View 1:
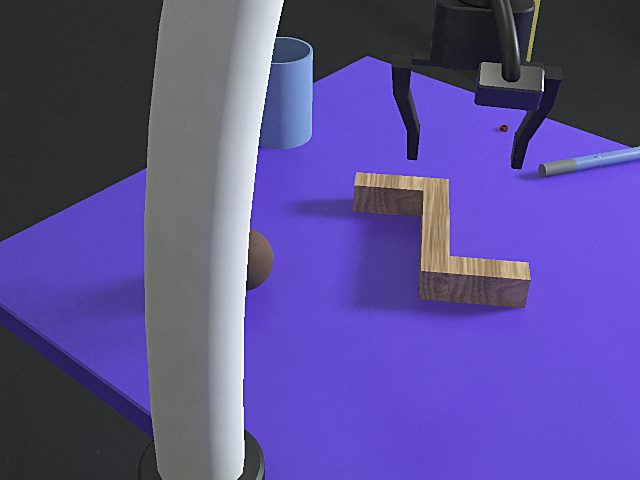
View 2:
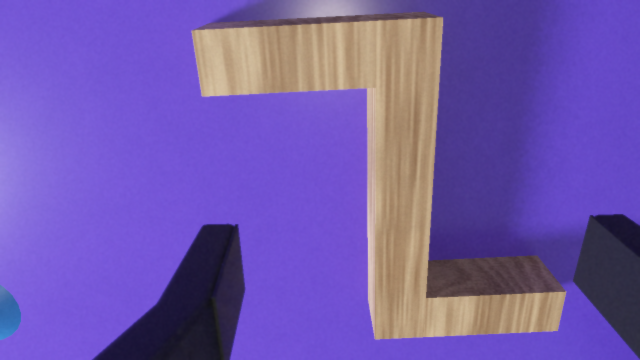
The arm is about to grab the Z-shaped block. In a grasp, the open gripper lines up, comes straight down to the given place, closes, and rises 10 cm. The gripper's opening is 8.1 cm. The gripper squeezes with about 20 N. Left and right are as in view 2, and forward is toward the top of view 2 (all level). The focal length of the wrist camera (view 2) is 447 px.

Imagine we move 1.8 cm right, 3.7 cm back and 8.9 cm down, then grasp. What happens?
The fingers miss it, and close on air.

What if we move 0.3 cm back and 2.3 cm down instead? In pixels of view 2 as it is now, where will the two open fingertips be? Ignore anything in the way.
(254, 220) and (535, 213)

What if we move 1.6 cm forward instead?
(237, 199) and (597, 190)

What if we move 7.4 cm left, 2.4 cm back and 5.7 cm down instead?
(71, 227) and (287, 222)

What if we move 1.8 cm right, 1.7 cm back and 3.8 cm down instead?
(315, 233) and (558, 227)

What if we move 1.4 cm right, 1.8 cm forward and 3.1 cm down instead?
(304, 141) and (586, 134)

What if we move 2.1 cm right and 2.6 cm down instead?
(325, 205) and (601, 198)

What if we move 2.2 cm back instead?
(248, 328) and (560, 321)
